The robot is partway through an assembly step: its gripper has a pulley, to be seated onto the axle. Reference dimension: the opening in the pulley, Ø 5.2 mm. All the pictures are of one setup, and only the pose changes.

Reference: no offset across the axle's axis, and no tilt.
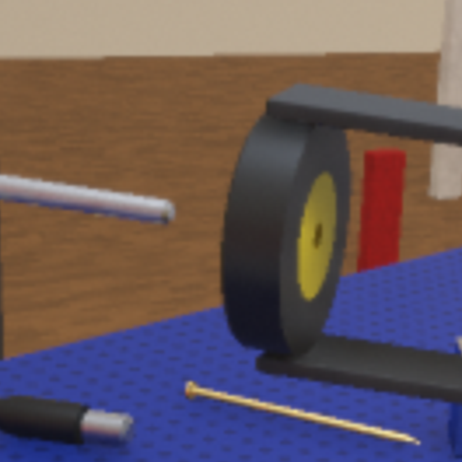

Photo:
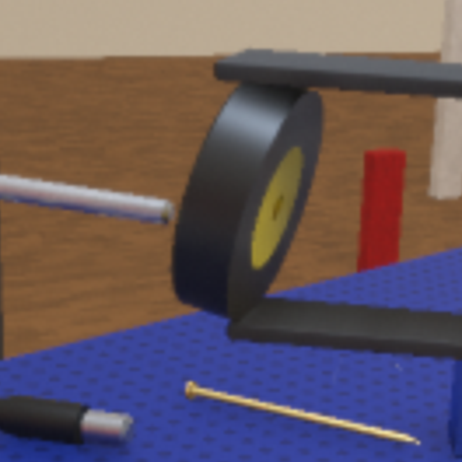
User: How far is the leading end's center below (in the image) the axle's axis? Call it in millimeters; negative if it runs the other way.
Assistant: -6.2
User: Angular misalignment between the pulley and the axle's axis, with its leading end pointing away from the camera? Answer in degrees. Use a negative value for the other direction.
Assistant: -3.5
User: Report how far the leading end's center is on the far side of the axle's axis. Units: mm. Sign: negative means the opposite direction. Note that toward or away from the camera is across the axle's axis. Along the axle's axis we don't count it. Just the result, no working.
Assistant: -2.3
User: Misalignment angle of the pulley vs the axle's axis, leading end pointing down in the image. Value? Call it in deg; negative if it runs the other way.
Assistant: -11.1

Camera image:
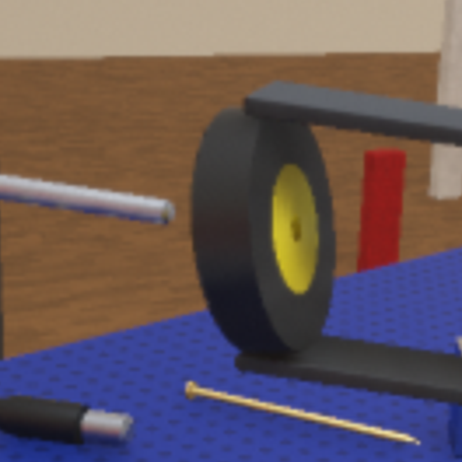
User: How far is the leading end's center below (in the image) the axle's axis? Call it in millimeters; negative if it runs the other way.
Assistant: 1.3
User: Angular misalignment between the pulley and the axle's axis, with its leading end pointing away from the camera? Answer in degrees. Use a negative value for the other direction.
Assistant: 4.4
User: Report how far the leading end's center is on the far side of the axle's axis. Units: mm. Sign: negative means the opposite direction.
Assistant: -1.6
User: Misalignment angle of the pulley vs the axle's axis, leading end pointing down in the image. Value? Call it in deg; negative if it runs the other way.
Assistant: 10.8

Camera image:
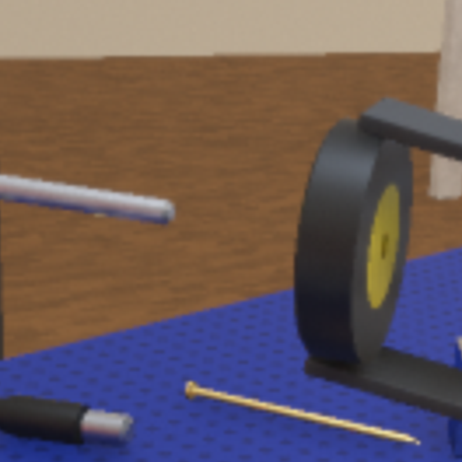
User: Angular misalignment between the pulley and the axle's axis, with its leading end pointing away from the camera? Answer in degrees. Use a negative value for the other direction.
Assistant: 0.0
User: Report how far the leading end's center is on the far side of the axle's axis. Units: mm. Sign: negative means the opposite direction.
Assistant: 3.7
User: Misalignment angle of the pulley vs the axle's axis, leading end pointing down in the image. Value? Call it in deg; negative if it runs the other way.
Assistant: 0.0

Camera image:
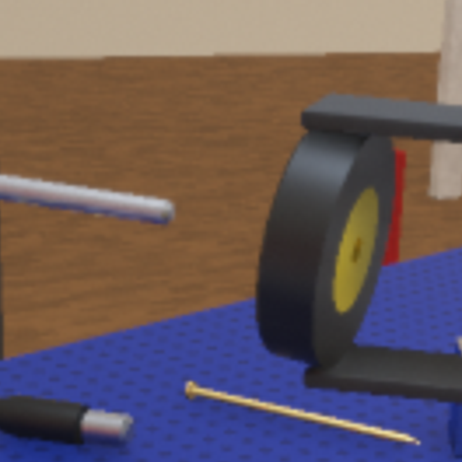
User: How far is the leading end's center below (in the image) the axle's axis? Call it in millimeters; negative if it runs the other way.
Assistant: 0.5
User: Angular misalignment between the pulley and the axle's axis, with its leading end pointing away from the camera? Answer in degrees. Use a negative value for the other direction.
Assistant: 1.0
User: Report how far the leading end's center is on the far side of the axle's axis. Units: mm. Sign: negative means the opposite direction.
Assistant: -1.8
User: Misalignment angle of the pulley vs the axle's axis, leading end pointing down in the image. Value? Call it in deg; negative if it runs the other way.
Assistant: -5.4

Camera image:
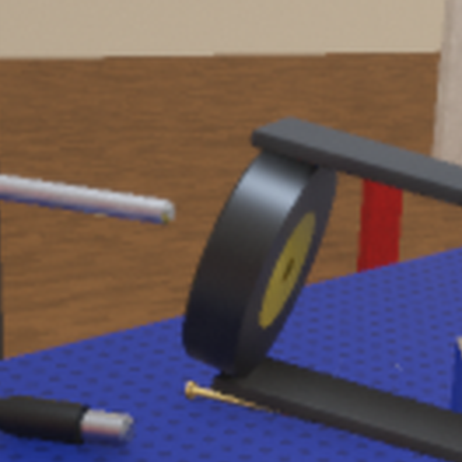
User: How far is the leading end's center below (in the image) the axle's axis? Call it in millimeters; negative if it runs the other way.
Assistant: 4.5
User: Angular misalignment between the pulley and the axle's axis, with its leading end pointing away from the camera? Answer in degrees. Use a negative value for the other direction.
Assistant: -4.4
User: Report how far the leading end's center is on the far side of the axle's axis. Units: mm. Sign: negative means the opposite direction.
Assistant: 4.9
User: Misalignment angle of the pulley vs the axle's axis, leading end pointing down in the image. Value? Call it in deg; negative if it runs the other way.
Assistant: -14.4

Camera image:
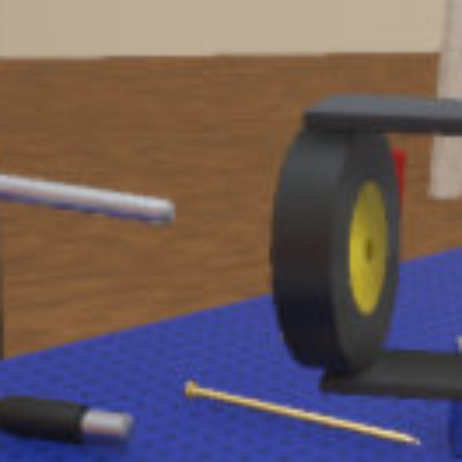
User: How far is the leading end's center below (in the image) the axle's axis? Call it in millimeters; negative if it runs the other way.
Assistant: 1.7
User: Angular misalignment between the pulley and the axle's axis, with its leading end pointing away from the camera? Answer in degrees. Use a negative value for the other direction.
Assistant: 3.1
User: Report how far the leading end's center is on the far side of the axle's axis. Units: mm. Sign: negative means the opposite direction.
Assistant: -6.0
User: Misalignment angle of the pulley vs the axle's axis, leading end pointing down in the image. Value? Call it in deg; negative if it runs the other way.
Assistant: 5.6

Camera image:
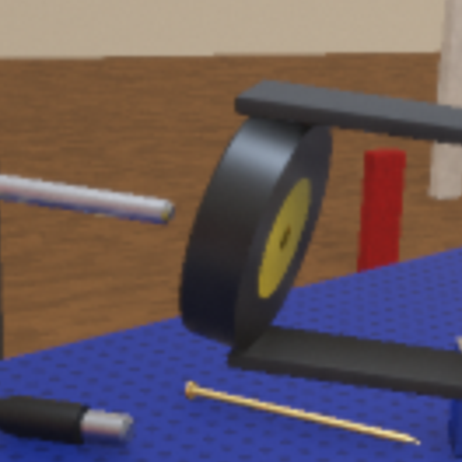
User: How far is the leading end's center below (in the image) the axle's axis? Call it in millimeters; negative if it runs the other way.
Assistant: -0.9
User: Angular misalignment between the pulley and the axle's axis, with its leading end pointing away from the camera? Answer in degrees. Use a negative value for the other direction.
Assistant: -3.2
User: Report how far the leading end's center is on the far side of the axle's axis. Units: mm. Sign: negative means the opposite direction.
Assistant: -0.6
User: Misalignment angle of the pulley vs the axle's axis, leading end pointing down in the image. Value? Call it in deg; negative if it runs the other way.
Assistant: -11.6
